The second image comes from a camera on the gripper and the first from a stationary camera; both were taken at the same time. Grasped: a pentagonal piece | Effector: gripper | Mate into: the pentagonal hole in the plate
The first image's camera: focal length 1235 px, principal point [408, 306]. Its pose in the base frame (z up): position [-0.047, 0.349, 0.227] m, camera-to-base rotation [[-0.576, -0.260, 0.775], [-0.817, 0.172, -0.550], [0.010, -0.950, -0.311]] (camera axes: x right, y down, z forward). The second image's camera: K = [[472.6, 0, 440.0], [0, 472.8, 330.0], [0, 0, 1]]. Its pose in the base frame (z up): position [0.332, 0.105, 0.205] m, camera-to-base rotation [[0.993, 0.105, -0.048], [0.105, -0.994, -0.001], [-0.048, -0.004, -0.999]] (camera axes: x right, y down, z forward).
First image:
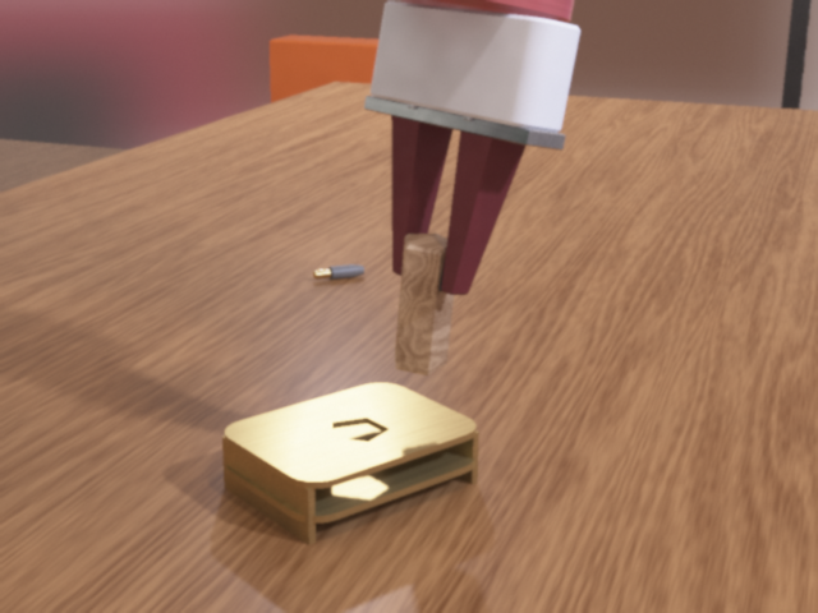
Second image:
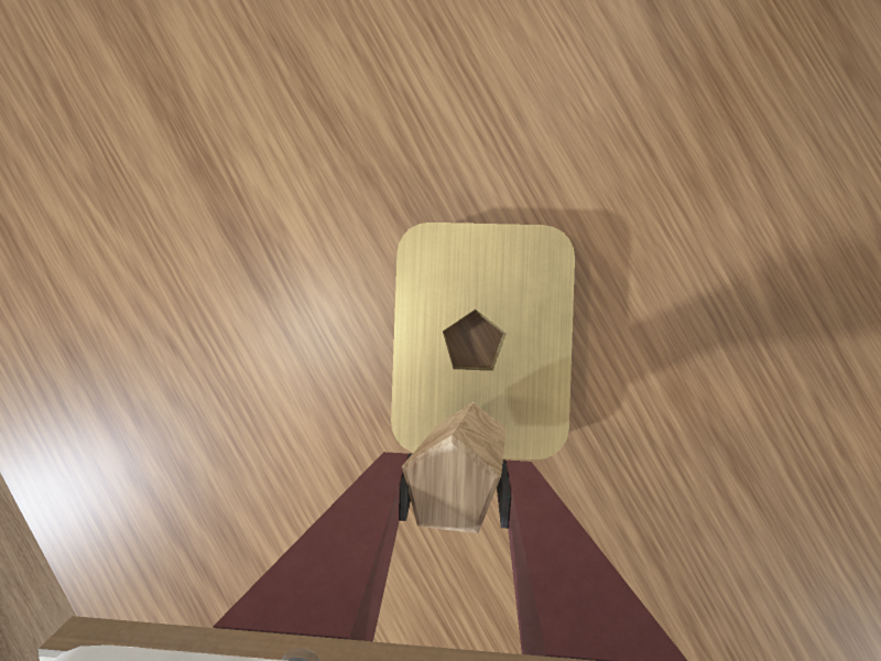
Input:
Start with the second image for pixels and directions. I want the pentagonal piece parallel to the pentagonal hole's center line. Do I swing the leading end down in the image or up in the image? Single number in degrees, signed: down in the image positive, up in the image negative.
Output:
0

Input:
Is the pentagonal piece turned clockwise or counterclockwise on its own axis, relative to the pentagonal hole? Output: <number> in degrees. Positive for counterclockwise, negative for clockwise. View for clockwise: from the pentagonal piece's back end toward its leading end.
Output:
-1

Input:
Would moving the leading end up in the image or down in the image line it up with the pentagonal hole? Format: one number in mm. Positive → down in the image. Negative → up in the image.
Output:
-31

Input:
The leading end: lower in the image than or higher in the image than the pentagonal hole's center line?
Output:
Lower

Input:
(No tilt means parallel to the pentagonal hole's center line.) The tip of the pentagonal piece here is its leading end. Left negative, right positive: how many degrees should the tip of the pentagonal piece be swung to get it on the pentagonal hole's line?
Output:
-7°

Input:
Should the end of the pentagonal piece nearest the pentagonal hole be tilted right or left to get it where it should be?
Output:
left
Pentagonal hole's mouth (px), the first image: [358, 429]
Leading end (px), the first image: [418, 364]
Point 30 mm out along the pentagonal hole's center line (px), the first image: [357, 359]
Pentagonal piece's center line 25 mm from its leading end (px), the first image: [423, 308]
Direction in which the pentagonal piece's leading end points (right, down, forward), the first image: [-0.08, 0.92, 0.39]
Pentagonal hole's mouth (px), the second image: [474, 342]
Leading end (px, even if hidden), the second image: [472, 436]
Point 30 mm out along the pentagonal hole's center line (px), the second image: [476, 344]
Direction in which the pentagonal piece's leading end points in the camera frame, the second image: [0.16, 0.01, 0.99]
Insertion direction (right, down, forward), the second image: [0.05, 0.00, 1.00]
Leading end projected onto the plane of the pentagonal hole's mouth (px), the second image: [471, 424]
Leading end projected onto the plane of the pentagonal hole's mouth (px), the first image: [417, 411]

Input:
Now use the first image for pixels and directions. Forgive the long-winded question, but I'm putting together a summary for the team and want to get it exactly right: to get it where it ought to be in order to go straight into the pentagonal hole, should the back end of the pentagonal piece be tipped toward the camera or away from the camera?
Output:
Away

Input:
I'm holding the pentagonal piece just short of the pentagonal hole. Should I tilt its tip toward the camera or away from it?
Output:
Toward the camera.
